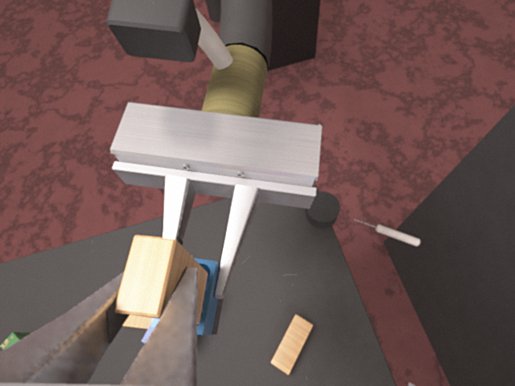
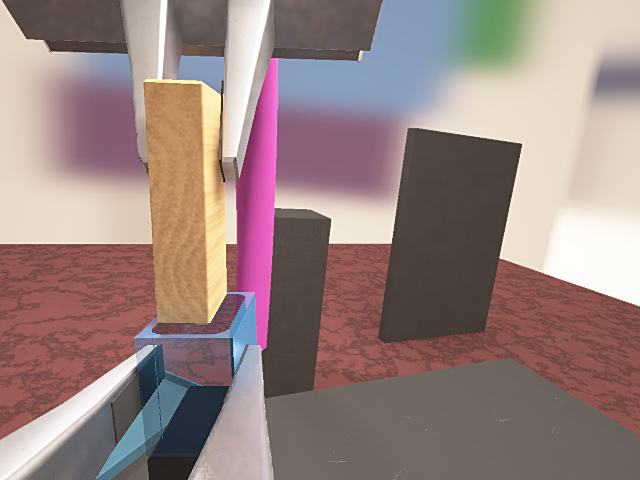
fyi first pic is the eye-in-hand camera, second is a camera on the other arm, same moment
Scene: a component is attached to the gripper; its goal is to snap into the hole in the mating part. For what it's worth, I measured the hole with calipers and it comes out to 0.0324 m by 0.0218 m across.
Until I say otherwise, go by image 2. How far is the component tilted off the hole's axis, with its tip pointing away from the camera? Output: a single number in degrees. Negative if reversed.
0.6
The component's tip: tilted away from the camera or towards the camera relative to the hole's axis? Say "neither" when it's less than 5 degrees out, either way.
neither
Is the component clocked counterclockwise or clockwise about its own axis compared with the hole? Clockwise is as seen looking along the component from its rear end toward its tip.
Counterclockwise
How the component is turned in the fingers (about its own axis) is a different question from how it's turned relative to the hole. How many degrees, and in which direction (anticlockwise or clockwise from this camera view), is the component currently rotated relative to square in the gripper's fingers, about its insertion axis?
5.2°, clockwise
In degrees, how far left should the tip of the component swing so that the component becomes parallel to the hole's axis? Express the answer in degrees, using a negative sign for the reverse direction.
-1.8
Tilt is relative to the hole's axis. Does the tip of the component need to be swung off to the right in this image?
Yes.
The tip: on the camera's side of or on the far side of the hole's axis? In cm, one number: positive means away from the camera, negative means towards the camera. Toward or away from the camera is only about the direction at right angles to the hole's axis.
0.21
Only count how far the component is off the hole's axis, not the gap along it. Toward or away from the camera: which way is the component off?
Away from the camera
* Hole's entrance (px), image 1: (185, 292)
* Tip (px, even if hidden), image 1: (189, 296)
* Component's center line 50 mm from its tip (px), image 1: (160, 281)
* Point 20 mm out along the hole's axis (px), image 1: (176, 287)
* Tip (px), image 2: (195, 308)
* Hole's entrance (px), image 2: (203, 311)
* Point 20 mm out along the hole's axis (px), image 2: (199, 249)
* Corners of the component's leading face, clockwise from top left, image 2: (185, 295), (224, 296), (207, 325), (160, 324)
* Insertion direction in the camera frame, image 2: [0.00, 0.98, 0.21]
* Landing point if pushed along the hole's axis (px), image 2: (195, 310)
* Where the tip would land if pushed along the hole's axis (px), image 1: (190, 296)
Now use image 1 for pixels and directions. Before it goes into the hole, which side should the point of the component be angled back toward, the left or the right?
It should be angled back toward the left.
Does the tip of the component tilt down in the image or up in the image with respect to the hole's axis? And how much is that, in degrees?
Down, 0.3 degrees
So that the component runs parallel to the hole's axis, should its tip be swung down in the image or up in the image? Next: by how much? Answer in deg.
Up, 0.3 degrees
